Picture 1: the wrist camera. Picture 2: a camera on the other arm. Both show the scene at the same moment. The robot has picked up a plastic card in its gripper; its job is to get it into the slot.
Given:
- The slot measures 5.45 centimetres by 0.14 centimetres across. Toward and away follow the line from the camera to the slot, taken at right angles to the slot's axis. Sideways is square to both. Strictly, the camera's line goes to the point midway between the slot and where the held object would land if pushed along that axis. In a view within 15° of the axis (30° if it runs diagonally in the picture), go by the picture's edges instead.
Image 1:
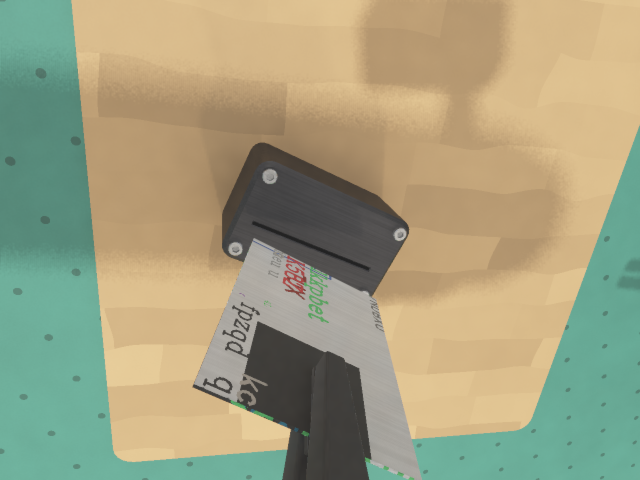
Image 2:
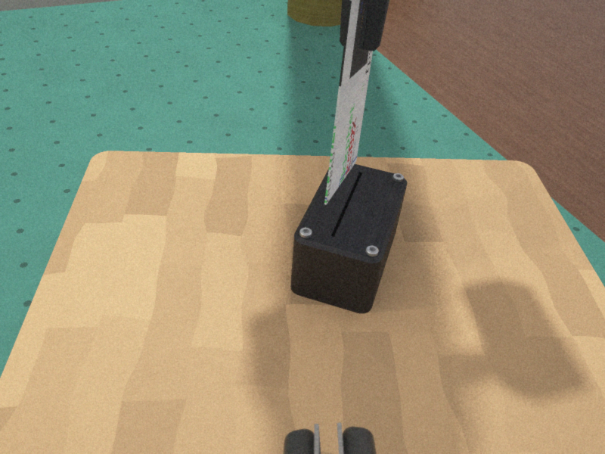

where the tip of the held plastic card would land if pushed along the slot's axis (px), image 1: (310, 257)
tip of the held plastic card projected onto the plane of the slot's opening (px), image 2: (339, 200)
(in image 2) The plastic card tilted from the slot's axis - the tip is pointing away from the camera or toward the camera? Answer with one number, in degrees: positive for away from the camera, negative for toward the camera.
-12
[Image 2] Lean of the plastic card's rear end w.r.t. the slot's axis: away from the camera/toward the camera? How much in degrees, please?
away, 12 degrees
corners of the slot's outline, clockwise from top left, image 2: (359, 172), (361, 172), (334, 234), (331, 234)
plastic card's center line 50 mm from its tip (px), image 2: (355, 79)
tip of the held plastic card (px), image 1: (316, 270)
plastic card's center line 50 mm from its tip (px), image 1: (314, 341)
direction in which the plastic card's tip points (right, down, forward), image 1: [0.00, -0.34, 0.94]
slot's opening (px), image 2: (347, 201)
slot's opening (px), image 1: (314, 247)
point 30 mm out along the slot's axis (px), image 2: (355, 151)
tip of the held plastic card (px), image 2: (341, 181)
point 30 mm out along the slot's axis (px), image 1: (329, 282)
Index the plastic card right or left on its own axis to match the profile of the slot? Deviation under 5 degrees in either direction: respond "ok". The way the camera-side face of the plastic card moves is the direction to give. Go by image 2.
ok
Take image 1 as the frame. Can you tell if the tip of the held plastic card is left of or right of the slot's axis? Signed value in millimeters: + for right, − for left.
-2.8
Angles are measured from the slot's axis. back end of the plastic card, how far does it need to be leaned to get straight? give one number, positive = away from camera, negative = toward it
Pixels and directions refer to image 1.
+7°
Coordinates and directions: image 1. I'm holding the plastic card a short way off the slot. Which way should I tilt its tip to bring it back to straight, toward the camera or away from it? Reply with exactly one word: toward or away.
toward
